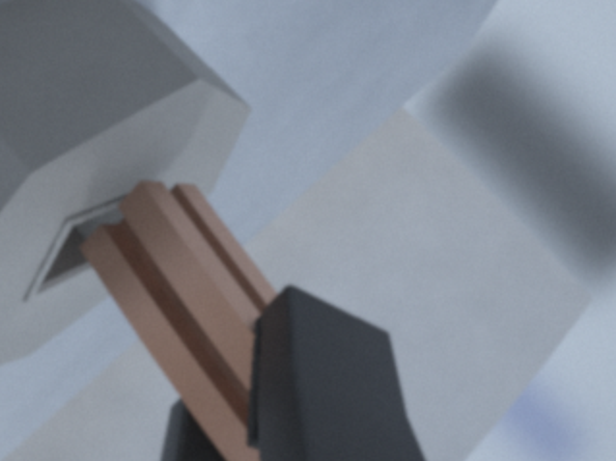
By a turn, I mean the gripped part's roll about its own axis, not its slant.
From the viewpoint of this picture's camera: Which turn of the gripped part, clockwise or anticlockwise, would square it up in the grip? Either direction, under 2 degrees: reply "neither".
anticlockwise
